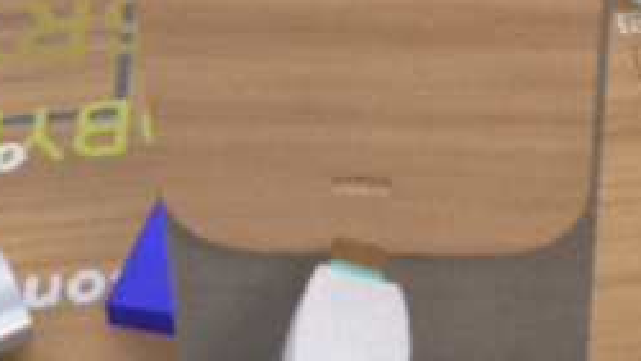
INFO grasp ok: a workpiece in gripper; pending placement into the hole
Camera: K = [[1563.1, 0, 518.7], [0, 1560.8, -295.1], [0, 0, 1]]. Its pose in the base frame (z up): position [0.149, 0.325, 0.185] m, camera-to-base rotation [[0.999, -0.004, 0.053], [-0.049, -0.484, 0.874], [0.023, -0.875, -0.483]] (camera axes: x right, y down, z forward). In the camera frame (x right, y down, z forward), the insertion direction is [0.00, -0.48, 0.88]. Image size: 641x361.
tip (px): (358, 246)
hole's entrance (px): (361, 185)
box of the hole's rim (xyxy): [333, 178, 389, 191]
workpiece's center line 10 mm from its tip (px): (349, 325)
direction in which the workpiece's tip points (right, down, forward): [0.00, -0.48, 0.88]
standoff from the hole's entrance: 4.9 mm
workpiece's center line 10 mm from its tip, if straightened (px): (349, 325)
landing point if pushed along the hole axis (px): (362, 210)
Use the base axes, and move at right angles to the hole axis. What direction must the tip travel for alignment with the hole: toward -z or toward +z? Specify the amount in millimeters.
3.8 mm +z
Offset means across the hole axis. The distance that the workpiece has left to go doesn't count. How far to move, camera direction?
3.8 mm toward the camera.
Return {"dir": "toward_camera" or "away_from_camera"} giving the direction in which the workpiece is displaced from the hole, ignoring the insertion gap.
{"dir": "away_from_camera"}
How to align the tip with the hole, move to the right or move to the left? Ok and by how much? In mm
0.4 mm left
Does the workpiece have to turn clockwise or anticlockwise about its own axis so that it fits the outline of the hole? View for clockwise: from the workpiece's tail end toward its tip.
anticlockwise
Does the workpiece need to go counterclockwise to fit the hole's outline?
Yes
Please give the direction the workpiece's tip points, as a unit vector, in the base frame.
[0.05, 1.00, 0.00]
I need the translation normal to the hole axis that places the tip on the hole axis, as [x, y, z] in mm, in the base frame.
[0.0, 0.0, 3.8]
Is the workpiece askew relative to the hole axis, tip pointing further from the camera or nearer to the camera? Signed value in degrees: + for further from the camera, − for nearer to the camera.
0
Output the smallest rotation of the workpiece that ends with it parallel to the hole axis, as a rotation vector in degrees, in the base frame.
[0, 0, 0]
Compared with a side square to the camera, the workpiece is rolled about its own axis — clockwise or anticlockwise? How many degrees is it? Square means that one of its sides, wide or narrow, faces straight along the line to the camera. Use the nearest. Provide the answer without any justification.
14° clockwise
